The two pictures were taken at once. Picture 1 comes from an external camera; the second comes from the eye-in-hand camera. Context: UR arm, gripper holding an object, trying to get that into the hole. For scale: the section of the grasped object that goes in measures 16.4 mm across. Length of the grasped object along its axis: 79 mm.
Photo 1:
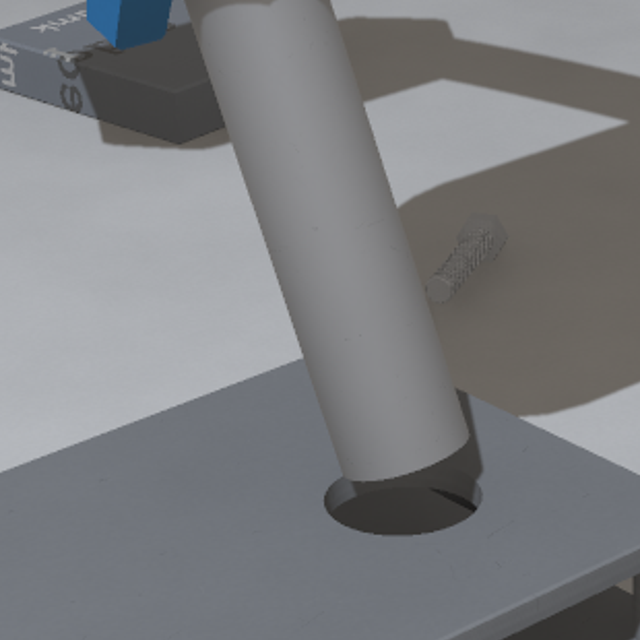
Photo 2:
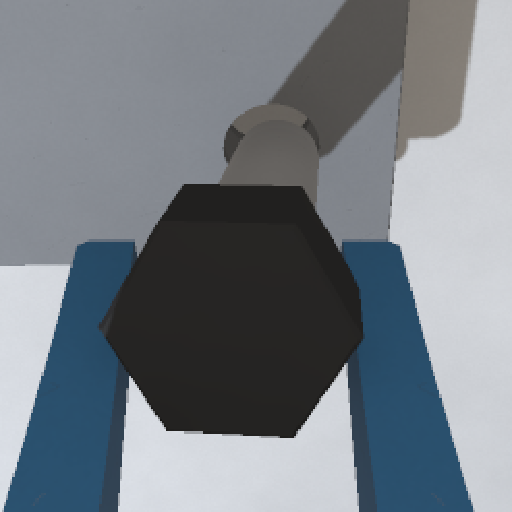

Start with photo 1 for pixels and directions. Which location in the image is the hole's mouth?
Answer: (403, 497)
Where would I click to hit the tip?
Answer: (405, 453)
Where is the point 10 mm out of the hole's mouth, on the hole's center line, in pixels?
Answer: (400, 425)
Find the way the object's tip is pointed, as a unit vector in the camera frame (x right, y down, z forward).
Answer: [0.29, 0.92, 0.26]
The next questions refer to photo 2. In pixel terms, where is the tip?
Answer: (277, 160)
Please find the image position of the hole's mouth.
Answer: (271, 147)
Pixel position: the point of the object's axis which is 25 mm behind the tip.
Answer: (267, 194)
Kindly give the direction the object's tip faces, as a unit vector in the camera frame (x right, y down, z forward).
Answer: [0.11, -0.26, 0.96]
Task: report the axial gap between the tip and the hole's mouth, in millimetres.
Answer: 5.7 mm
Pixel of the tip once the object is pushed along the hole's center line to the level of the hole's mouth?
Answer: (276, 146)
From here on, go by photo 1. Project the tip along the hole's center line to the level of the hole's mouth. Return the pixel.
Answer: (407, 494)
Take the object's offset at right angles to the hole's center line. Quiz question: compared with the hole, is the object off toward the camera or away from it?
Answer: Away from it
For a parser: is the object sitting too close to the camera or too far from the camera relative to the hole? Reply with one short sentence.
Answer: It is too far from the camera.
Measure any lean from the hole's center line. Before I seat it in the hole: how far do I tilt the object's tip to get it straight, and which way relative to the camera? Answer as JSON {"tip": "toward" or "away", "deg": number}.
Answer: {"tip": "away", "deg": 9.3}
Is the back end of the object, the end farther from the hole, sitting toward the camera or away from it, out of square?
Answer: Away from it
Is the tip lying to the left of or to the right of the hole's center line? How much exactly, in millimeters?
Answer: Right, 0.6 mm
